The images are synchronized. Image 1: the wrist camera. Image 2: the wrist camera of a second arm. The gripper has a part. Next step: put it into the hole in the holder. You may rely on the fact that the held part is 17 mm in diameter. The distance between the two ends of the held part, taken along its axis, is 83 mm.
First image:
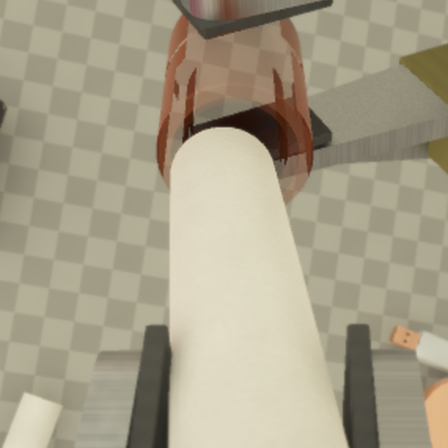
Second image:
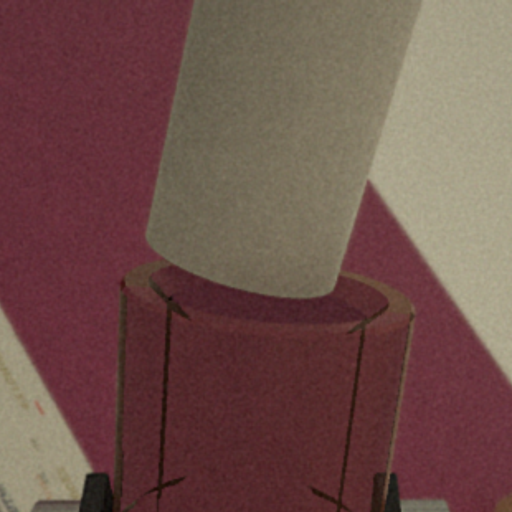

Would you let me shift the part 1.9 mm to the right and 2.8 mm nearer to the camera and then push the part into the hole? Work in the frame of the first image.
Not yet. Swing the part's tail end 3° to the left and 10° further from the camera, pivoting on its tip. Then make that move, and guide it straight in.
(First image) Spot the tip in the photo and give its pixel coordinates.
(223, 177)
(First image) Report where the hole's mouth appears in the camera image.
(235, 156)
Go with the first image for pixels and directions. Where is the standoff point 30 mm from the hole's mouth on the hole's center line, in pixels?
(235, 268)
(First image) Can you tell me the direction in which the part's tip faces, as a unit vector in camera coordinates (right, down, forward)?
[-0.10, -0.50, 0.86]
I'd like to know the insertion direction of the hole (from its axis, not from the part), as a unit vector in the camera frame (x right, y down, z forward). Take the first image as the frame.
[-0.03, -0.64, 0.77]
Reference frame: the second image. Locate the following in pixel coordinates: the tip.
(241, 257)
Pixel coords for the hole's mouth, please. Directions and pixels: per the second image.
(269, 289)
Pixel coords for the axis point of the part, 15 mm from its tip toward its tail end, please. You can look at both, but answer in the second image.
(287, 80)
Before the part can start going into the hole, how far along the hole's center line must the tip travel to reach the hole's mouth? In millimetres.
2.0 mm
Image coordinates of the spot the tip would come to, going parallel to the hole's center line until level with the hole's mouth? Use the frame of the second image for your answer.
(239, 280)
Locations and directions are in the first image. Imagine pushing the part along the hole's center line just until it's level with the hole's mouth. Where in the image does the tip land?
(223, 171)
